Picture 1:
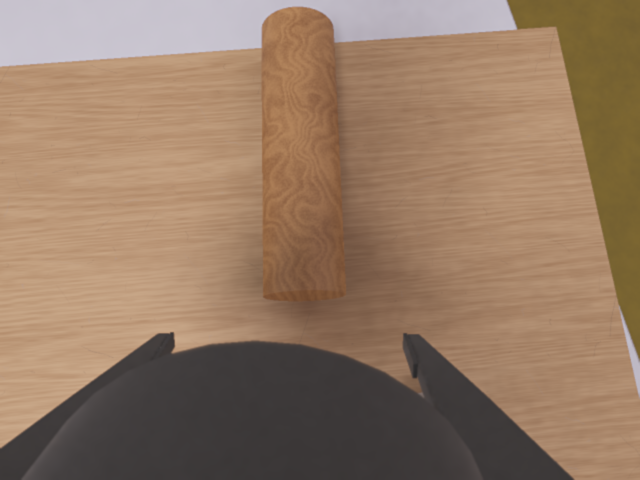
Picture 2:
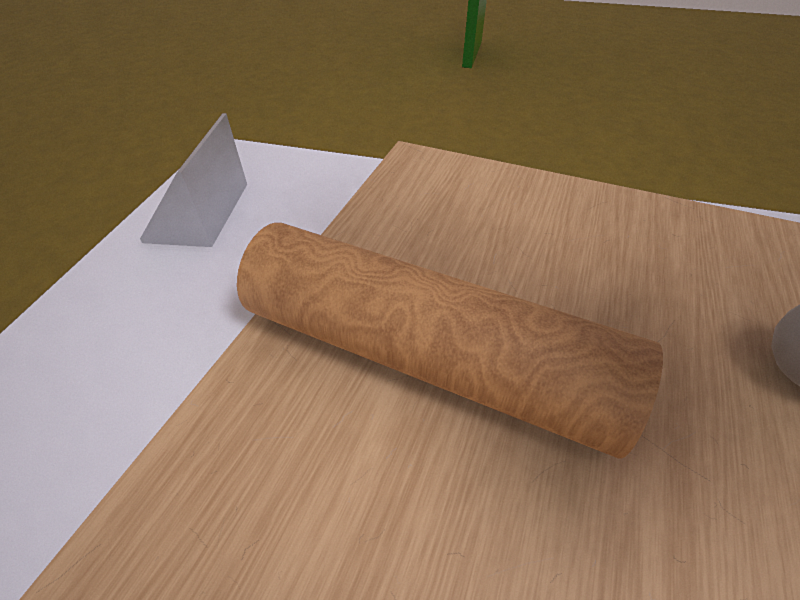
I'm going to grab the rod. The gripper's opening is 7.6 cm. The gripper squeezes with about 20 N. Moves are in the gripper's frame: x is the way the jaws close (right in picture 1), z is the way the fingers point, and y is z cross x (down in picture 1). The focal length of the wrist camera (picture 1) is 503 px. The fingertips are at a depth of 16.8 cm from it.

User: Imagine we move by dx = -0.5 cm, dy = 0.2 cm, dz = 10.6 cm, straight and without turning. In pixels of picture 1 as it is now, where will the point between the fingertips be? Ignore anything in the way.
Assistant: (291, 250)

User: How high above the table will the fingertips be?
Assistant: 0.7 cm

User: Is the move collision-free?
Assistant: Yes

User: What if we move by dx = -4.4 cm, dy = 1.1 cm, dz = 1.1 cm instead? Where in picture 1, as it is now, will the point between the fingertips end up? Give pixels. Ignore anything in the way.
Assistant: (168, 352)

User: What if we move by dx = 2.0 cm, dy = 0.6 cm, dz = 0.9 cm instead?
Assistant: (345, 342)
